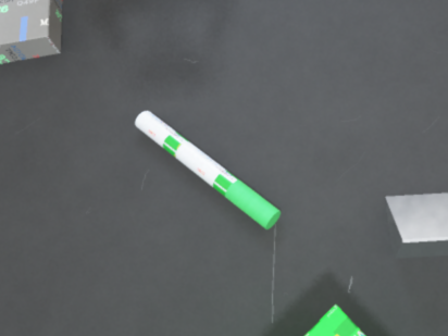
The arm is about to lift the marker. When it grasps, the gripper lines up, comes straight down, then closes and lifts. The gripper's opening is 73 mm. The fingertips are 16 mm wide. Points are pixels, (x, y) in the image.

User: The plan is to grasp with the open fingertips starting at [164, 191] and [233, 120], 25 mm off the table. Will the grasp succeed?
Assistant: No
